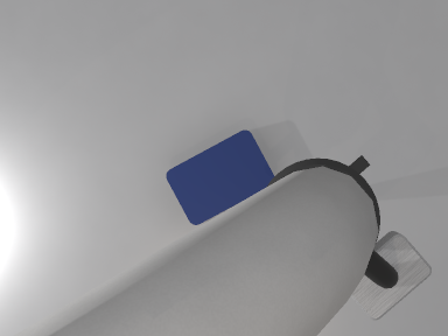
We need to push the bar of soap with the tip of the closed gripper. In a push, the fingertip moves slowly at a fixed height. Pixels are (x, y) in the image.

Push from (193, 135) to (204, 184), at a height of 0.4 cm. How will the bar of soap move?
It slides, and turns counterclockwise by about 30° (seen from above).
